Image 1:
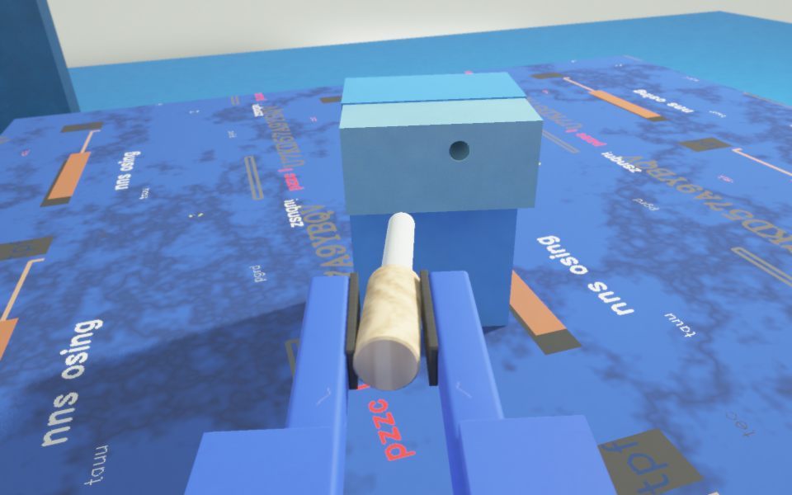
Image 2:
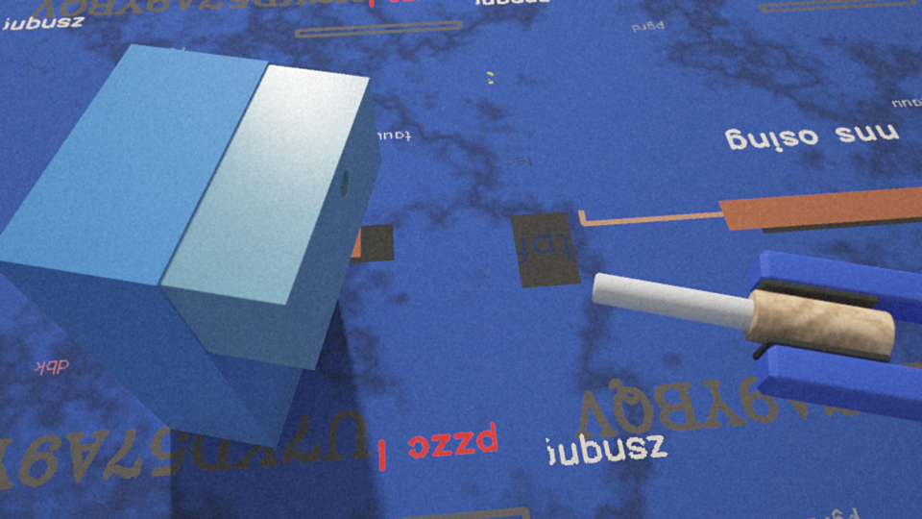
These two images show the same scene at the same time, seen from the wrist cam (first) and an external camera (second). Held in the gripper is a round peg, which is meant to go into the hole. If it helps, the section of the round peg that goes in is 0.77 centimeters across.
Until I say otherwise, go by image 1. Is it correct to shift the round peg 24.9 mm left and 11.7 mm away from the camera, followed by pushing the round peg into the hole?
Not yet. That move goes the wrong way. Tilt the round peg's tail end 4° right and 5° away from the camera, pivoting on its leading end. Move the round peg 24.9 mm right and 11.7 mm away from the camera. Then slide it straight in.
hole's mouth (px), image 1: [459, 151]
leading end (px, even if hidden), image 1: [401, 223]
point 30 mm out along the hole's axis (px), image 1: [470, 180]
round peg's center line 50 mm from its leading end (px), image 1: [391, 314]
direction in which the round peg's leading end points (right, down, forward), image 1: [0.05, -0.43, 0.90]
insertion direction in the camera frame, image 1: [-0.03, -0.50, 0.87]
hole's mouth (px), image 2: [345, 184]
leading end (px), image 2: [593, 287]
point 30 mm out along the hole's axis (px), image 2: [444, 198]
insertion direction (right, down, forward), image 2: [-0.98, -0.15, 0.09]
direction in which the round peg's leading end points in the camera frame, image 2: [-0.96, -0.17, 0.20]
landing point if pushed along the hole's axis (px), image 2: [315, 245]
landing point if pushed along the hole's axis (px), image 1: [394, 139]

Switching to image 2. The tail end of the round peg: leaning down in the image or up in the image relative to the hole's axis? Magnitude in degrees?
down, 1°
